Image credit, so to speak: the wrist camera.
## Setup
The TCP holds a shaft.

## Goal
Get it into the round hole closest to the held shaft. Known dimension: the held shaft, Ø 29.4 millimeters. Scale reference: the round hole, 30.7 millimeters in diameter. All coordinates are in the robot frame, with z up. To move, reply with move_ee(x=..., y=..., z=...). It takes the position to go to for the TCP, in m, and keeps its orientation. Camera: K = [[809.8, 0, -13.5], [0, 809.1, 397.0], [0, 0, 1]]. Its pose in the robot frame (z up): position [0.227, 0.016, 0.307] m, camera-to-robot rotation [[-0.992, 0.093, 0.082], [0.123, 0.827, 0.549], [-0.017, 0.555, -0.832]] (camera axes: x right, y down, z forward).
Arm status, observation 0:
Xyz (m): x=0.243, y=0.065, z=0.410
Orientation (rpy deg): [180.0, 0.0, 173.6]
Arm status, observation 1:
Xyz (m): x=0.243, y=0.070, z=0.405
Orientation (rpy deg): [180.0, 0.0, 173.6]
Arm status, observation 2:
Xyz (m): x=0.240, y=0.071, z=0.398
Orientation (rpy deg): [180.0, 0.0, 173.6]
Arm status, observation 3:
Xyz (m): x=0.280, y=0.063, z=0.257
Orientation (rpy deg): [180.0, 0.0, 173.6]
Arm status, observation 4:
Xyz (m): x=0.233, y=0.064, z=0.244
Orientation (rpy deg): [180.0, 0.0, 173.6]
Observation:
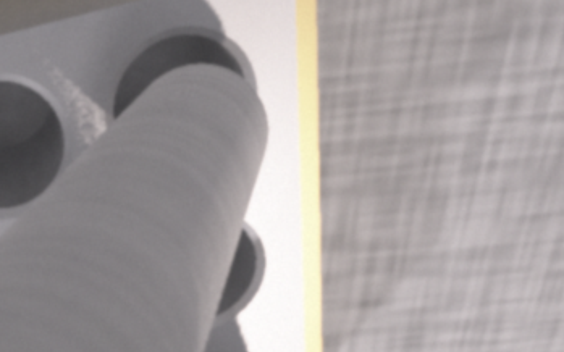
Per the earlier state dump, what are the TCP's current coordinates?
x=0.233, y=0.064, z=0.244
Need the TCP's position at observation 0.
x=0.243, y=0.065, z=0.410
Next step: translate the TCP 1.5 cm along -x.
move_ee(x=0.218, y=0.064, z=0.244)
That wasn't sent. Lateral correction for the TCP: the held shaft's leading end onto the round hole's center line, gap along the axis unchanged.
move_ee(x=0.233, y=0.062, z=0.244)
